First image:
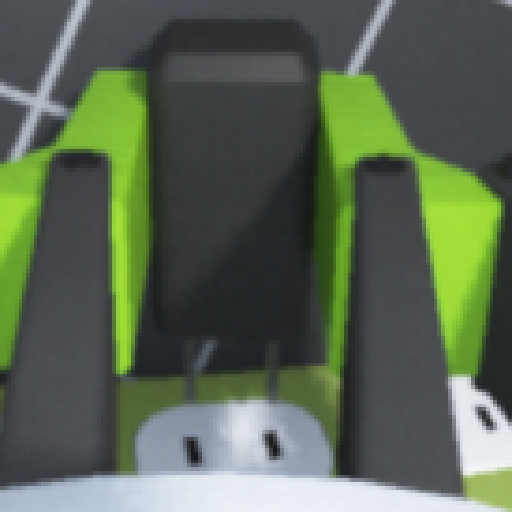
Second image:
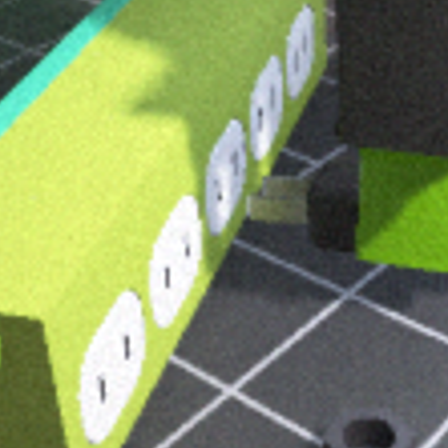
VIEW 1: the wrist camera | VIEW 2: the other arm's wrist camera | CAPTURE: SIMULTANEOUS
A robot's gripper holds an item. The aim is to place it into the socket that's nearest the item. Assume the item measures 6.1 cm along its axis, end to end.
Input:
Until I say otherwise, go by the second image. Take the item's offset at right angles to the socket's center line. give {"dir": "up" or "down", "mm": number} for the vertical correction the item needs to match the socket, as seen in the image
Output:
{"dir": "up", "mm": 4.1}

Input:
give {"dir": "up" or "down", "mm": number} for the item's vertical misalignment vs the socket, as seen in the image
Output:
{"dir": "down", "mm": 4.1}

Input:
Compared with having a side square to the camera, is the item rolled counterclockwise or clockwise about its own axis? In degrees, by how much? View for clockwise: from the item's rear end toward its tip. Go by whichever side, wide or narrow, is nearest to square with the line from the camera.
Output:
Can't tell exactly from this view: somewhere between 14° counterclockwise and 48° counterclockwise. A closer look or another angle would help.

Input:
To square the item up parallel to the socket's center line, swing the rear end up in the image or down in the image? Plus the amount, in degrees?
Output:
down, 3°

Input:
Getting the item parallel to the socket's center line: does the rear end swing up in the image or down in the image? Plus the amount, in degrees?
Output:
down, 3°

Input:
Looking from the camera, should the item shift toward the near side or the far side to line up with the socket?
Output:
Near side

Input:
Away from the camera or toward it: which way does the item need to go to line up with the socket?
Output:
toward

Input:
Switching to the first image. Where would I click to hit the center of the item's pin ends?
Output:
(231, 393)

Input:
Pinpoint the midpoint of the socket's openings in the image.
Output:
(232, 448)

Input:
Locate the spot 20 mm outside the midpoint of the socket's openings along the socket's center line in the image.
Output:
(236, 347)

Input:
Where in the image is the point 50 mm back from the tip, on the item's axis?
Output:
(233, 109)

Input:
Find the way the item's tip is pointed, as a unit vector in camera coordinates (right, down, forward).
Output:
[0.01, 0.94, 0.35]

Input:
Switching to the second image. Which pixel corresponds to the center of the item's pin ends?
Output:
(256, 197)

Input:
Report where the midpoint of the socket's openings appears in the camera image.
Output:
(226, 177)

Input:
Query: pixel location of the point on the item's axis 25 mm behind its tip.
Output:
(353, 204)

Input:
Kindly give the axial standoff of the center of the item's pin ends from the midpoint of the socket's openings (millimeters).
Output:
7.7 mm

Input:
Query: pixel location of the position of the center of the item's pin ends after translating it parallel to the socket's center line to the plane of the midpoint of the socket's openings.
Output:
(227, 193)

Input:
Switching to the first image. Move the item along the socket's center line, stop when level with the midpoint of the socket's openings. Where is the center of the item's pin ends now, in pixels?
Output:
(230, 429)

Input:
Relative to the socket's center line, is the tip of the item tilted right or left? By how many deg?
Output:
right, 1°
